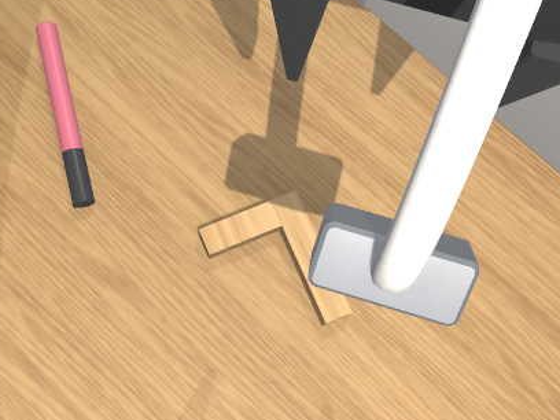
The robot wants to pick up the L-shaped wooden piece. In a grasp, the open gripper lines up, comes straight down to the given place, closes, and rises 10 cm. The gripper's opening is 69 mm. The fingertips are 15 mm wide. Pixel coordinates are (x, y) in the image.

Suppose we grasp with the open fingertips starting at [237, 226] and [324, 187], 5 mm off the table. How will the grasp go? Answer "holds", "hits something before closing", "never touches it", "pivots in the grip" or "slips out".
hits something before closing
